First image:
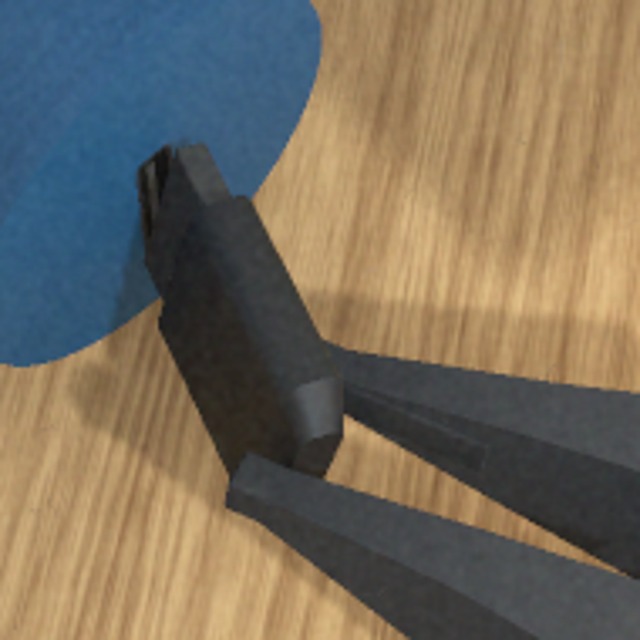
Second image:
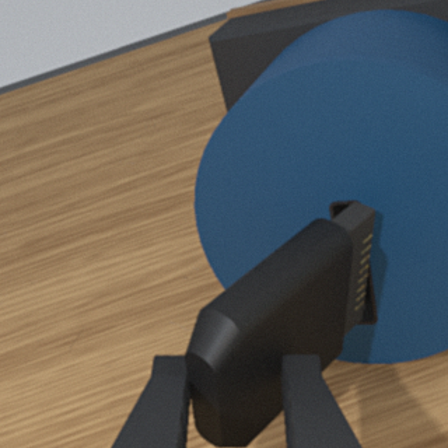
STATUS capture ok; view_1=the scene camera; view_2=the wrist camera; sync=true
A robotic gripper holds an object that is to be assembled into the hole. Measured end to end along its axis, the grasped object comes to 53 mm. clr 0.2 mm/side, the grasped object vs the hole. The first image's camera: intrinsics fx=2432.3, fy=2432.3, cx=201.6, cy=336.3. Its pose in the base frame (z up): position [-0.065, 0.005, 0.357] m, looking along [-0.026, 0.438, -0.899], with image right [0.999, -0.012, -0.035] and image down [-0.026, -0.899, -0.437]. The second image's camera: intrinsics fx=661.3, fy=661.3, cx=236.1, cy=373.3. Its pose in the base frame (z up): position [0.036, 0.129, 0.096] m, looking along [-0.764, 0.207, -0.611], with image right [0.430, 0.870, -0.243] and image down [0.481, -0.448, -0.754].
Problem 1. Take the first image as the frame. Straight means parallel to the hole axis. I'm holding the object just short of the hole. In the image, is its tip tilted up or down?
Up
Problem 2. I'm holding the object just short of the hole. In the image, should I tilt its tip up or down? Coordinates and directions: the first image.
Down
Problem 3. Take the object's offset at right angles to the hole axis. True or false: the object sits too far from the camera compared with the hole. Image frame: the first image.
False
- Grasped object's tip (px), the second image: [358, 264]
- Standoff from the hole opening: 2.0 mm
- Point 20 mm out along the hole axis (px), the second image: [334, 318]
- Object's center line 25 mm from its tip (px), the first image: [234, 329]
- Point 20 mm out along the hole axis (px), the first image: [244, 285]
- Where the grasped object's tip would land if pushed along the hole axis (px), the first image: [164, 195]
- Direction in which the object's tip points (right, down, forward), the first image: [-0.39, -0.81, 0.44]
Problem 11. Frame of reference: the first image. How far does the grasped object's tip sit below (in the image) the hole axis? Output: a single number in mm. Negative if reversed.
-2.1
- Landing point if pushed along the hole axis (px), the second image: [360, 259]
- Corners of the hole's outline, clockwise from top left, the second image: [331, 204], [358, 203], [375, 321], [351, 321]
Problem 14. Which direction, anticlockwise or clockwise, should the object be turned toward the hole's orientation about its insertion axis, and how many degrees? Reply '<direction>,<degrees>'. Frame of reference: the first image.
anticlockwise,14
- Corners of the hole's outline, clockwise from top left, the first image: [139, 169], [166, 146], [175, 242], [150, 264]
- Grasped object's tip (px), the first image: [173, 203]
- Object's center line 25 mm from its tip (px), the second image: [292, 323]
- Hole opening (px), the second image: [354, 266]
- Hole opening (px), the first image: [158, 207]
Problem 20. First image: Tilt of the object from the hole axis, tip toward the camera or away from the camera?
Away
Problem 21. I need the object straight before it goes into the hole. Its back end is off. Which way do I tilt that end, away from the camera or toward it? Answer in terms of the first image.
Away from the camera.
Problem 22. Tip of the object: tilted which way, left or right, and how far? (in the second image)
19° to the right
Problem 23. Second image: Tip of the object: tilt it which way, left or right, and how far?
19° to the left
